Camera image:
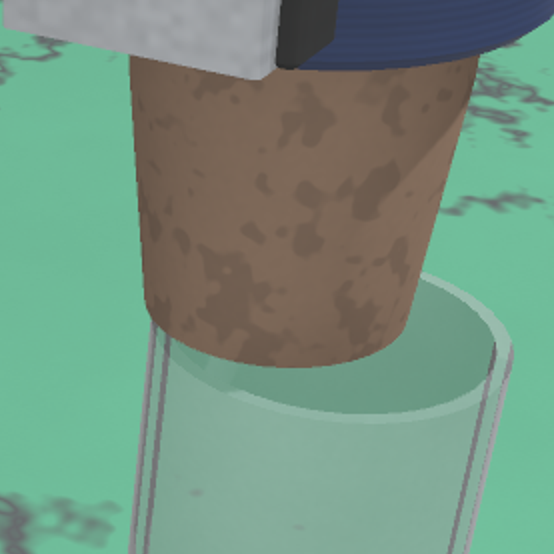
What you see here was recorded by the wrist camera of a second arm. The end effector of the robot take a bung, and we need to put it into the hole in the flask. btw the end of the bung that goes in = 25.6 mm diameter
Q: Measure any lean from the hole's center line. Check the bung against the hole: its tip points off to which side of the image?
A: Right
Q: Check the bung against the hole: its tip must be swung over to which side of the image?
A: Left
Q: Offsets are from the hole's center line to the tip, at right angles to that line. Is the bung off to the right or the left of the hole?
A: It's off to the left.
